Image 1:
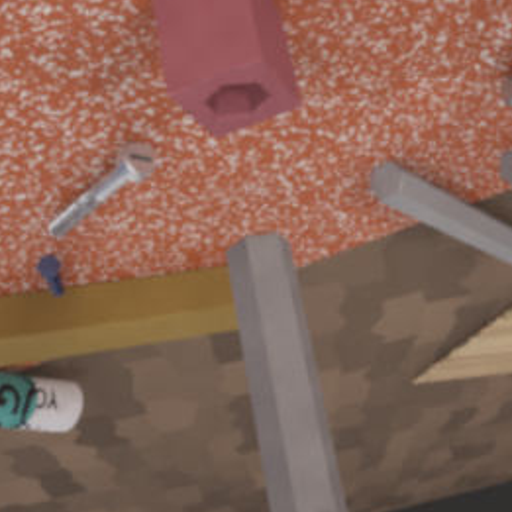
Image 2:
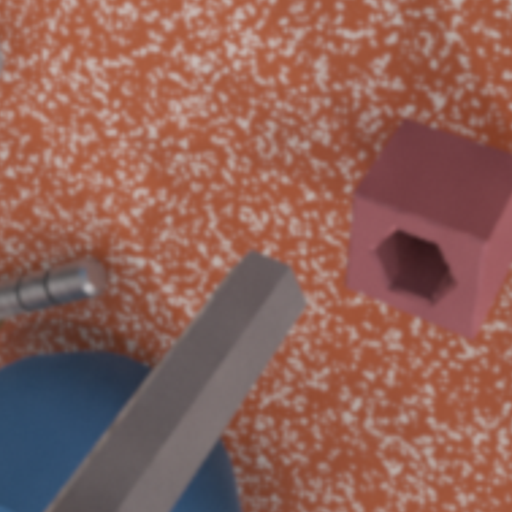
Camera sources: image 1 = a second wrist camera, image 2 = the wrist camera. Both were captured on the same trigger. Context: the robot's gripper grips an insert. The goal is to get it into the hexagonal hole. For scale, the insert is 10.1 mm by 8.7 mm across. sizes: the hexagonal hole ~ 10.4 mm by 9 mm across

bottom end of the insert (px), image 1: [257, 244]
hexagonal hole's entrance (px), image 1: [237, 102]
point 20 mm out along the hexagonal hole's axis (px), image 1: [261, 220]
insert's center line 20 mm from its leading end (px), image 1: [282, 374]
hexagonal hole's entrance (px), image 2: [412, 267]
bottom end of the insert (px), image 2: [269, 284]
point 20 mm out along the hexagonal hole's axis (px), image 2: [352, 368]
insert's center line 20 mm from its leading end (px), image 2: [191, 394]
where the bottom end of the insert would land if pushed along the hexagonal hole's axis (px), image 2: [329, 201]
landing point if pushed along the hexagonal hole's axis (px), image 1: [237, 142]

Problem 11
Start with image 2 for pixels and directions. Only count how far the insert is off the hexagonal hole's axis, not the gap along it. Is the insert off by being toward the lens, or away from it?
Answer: Toward the lens, 0.9 mm.

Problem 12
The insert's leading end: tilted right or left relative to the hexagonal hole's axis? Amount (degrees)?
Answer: 0°

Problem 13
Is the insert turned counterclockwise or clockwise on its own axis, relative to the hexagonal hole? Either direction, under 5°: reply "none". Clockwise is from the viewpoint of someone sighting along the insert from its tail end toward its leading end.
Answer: none
